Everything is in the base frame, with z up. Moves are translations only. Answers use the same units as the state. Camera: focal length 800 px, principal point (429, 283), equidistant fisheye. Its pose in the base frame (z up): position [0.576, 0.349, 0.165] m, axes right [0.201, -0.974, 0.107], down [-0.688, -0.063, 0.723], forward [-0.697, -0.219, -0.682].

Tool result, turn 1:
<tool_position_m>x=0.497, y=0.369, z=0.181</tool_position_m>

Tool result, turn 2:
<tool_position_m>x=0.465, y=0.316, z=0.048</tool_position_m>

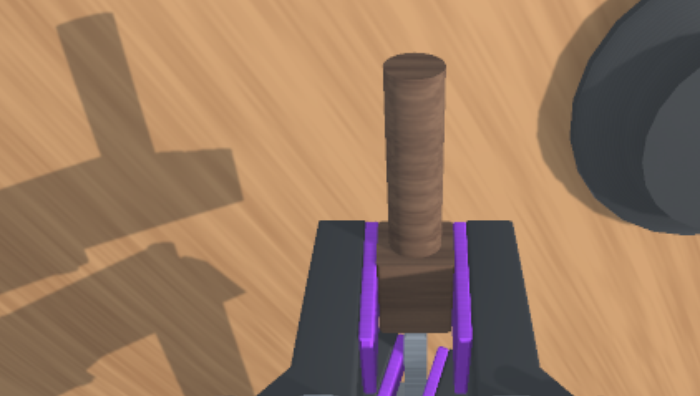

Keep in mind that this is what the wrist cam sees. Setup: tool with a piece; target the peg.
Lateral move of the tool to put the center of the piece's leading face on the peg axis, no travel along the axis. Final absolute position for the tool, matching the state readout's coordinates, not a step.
x=0.465, y=0.316, z=0.048
